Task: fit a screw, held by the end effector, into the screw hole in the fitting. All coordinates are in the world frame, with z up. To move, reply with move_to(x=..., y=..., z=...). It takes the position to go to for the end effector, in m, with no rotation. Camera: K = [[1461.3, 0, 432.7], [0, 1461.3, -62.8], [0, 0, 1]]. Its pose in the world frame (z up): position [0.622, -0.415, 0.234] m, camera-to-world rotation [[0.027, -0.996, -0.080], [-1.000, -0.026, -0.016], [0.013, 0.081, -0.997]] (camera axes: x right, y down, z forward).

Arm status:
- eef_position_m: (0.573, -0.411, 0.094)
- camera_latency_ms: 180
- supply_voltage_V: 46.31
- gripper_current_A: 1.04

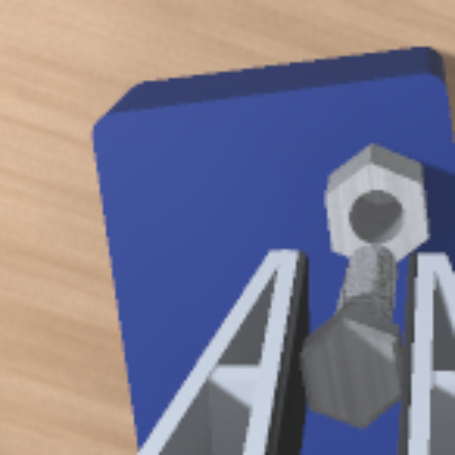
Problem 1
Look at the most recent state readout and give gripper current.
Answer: 1.04 A

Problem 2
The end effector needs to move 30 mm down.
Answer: move_to(x=0.573, y=-0.411, z=0.064)

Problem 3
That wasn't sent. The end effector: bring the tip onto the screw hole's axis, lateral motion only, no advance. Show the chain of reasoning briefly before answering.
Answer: Now at (0.573, -0.411, 0.094)
Move by (-0.003, 0.000, 0.000)
x: 0.573 - 0.003 = 0.570
y: -0.411 + 0.000 = -0.411
z: 0.094 + 0.000 = 0.094
So: move_to(x=0.570, y=-0.411, z=0.094)
